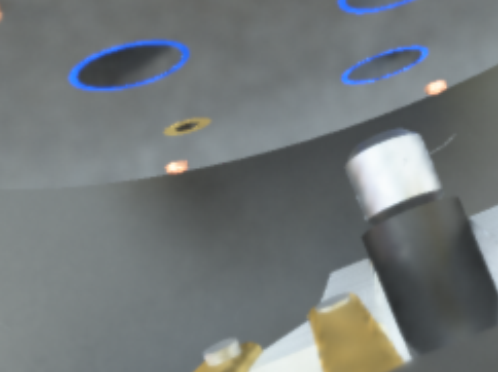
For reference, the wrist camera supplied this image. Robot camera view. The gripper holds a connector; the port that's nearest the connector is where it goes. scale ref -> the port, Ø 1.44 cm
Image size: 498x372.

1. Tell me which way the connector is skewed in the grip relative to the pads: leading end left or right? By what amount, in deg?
0 degrees
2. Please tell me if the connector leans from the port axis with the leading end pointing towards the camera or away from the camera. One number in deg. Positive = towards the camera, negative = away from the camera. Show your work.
If it were straight, the connector would be seen about 80° from end-on
It's seen about 76° from end-on
Its rear end leans 80 - 76 = 4° towards the camera, so its leading end points away from the camera
=> -4
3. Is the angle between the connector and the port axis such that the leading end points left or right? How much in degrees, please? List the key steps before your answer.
Leading end at [378, 142]
30 mm back along its center line: [446, 308]
If it were straight, that would be at [432, 313]
The difference has a component of 15.8 px right
At about 6.12 px/mm, that's 15.8 / 6.12 = 2.6 mm
Its rear end leans asin(2.6 / 30) = 5° that way, so its leading end points left
=> Left, 5 degrees
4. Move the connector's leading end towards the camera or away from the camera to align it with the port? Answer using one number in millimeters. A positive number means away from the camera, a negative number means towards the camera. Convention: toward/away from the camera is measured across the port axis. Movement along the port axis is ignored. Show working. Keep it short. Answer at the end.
Leading end at [378, 142], port at [384, 65]
Gap along the axis ≈ 14.8 mm
Pushed straight in, it lands at [352, 59]
Its miss has a component of 16.6 px towards the camera
Scale that way ≈ 1.57 px/mm
Offset = 16.6 / 1.57 = 10.6 mm
=> 10.6
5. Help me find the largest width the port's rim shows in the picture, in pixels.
80 px
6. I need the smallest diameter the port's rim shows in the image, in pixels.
21 px
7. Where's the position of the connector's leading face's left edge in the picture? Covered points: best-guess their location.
[352, 153]
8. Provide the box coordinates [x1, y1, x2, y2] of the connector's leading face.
[352, 128, 405, 154]
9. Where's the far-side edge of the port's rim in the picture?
[387, 75]
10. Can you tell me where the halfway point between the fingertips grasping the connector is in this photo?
[441, 295]
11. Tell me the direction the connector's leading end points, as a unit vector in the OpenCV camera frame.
[-0.36, -0.92, 0.13]
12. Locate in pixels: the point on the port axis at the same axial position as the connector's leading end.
[408, 142]
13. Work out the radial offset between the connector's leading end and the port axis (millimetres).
11.7 mm
